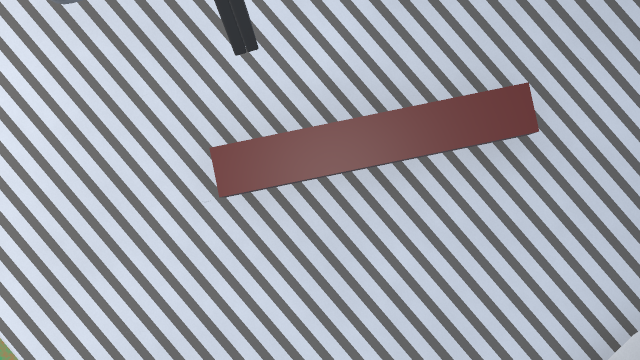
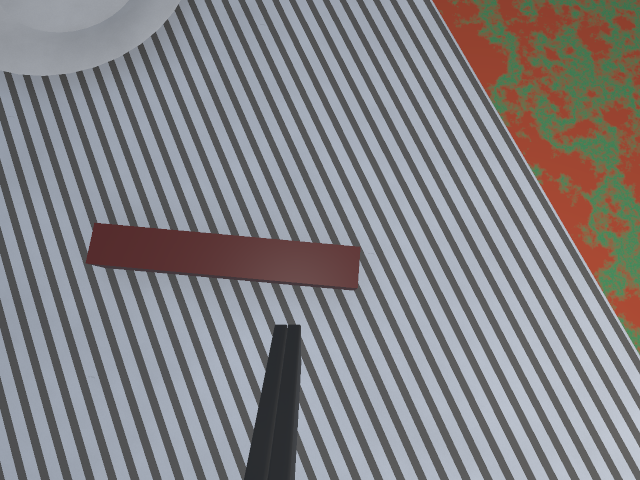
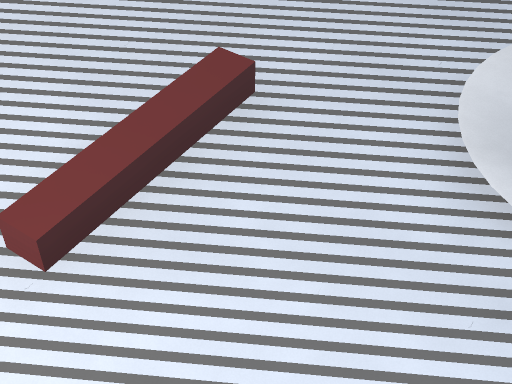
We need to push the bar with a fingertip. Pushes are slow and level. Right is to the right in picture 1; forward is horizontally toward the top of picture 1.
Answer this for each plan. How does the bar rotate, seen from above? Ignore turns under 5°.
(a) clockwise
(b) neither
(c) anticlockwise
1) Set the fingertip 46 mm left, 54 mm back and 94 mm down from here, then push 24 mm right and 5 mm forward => b
